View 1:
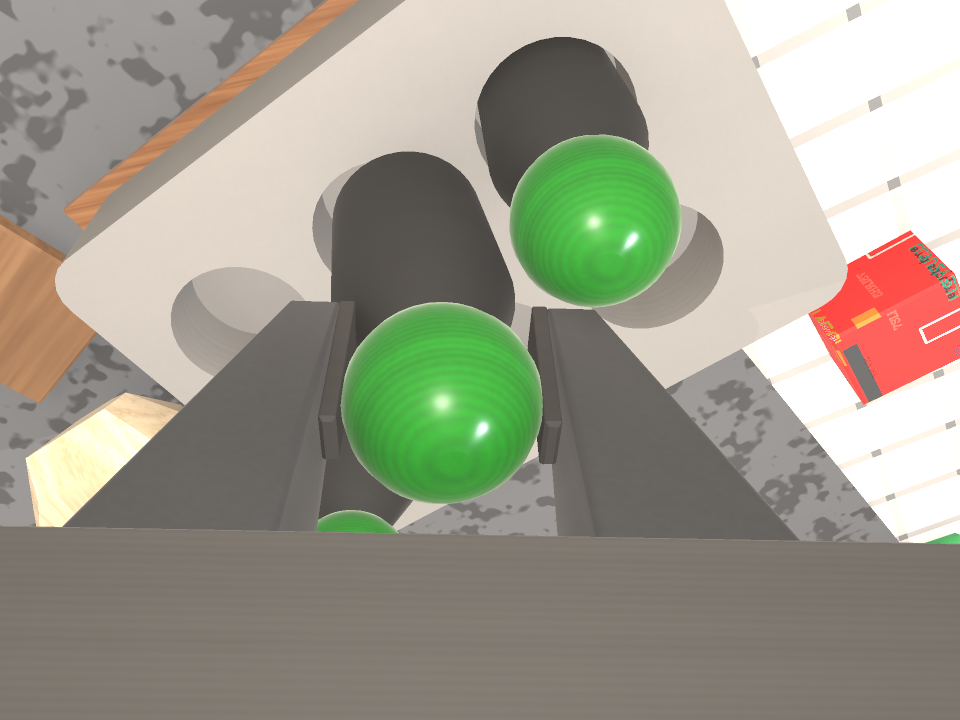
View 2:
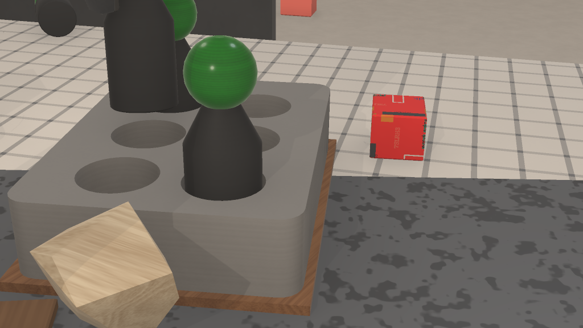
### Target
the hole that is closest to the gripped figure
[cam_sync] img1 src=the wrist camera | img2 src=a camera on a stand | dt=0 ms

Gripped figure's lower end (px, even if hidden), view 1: (408, 224)
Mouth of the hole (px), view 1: (389, 232)
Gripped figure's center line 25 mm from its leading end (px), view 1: (422, 297)
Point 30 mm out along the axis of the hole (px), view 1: (383, 338)
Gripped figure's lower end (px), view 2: (144, 105)
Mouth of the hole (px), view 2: (148, 133)
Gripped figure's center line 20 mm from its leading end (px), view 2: (140, 45)
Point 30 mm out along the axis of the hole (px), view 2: (142, 45)
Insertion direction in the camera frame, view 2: [-0.01, 0.91, 0.42]
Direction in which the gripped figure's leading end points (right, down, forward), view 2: [0.01, 0.95, 0.30]
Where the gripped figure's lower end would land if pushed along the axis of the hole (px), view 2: (146, 126)
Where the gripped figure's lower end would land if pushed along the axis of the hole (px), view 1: (408, 201)
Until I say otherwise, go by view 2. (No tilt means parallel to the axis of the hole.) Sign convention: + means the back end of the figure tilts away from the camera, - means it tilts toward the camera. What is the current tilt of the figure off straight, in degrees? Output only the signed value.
+7.4
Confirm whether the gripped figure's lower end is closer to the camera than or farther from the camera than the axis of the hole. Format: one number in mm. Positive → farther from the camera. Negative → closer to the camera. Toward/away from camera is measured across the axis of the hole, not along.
6.3
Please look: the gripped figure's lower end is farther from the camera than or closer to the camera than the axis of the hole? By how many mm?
6.3 mm farther
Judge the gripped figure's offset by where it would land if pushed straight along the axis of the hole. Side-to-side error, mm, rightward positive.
-0.6 mm
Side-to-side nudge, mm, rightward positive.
0.6 mm
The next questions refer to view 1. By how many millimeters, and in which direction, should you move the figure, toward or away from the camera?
5.6 mm away from the camera
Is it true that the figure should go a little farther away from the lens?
Yes
